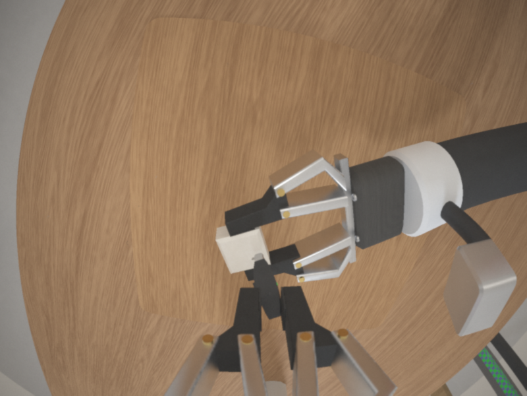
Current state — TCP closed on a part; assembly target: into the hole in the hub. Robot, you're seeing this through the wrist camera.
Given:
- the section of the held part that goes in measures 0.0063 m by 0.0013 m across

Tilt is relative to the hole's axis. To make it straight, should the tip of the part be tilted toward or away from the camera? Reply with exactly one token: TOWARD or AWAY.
TOWARD
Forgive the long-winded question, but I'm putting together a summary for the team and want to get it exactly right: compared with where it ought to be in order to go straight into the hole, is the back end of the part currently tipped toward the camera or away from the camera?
Toward
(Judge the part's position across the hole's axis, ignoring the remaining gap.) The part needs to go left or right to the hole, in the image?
Left
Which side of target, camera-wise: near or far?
Near.
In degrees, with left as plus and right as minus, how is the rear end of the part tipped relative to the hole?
-5°
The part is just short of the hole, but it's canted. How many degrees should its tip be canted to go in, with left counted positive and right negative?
-5°
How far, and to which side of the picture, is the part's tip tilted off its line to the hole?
5° to the left
